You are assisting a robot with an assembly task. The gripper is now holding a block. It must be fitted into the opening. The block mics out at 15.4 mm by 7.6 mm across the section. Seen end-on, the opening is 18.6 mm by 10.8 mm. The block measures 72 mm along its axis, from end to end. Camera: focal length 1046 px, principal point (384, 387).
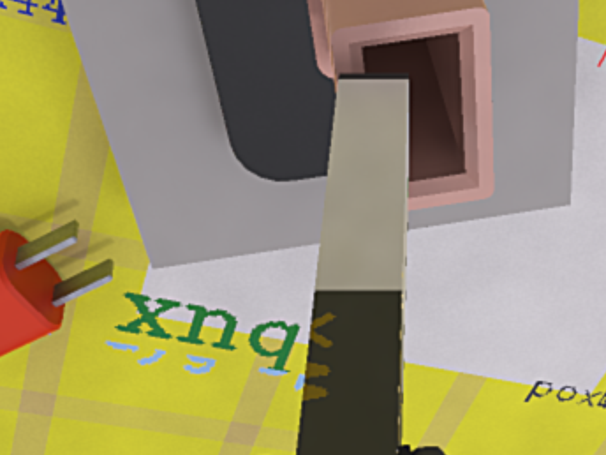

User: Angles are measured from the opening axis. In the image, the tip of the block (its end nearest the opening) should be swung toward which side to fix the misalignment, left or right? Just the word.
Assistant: left
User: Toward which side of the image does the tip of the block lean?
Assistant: Right
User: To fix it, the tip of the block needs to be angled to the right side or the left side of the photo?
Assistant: It needs to be angled to the left side.
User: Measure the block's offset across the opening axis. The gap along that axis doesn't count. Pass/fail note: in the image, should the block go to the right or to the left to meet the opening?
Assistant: To the right
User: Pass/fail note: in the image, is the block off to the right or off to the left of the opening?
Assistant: Off to the left
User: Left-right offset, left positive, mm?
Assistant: 5.1 mm
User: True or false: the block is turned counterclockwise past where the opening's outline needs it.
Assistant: False
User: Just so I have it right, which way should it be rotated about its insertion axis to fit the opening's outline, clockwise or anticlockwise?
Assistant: Anticlockwise
